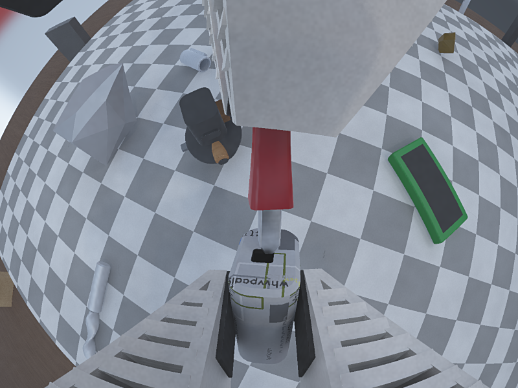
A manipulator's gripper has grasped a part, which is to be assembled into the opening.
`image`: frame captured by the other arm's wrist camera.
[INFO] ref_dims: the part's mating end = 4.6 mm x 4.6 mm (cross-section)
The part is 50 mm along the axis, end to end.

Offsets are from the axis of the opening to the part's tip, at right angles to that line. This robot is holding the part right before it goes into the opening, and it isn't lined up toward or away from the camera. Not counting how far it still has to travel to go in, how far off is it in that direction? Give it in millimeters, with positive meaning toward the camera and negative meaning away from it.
-1 mm

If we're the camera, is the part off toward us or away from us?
away from us

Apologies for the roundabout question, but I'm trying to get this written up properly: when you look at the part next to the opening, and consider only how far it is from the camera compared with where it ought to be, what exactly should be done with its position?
Move it closer to the camera

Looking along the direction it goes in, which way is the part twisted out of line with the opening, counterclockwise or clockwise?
It's twisted 14.0° counterclockwise out of line.

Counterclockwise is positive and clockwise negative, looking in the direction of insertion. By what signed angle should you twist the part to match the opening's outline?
-14.0°

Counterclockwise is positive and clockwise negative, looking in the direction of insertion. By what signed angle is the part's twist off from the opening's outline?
+14.0°

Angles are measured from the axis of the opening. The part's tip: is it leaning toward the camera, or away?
toward

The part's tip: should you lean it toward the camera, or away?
away

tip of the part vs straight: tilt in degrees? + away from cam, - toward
-4.4°

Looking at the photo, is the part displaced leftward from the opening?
No

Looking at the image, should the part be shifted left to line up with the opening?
Yes
